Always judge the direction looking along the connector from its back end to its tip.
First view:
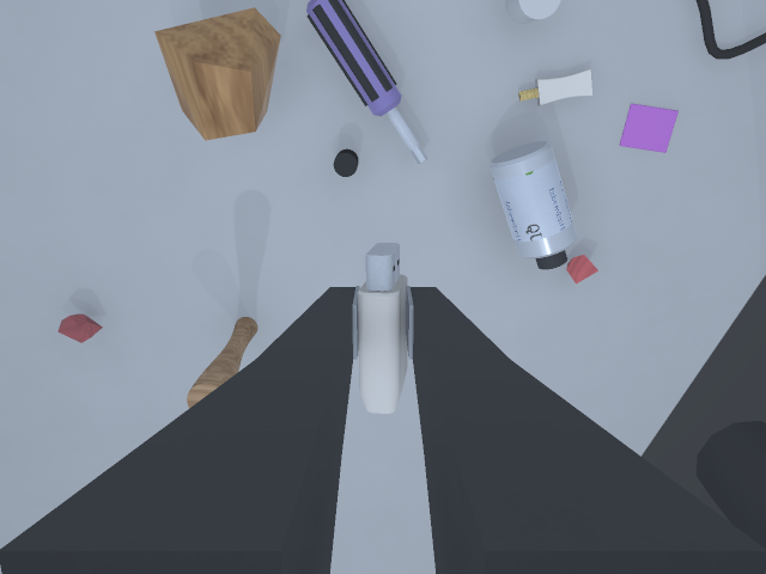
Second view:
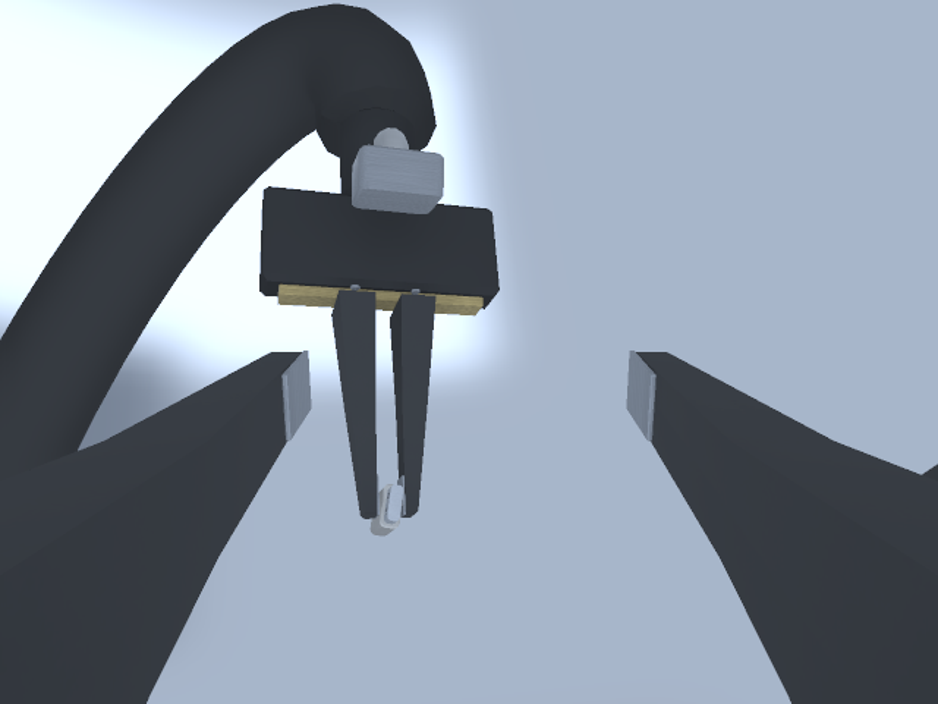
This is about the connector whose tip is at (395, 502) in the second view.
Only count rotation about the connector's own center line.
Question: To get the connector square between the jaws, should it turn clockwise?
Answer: Yes
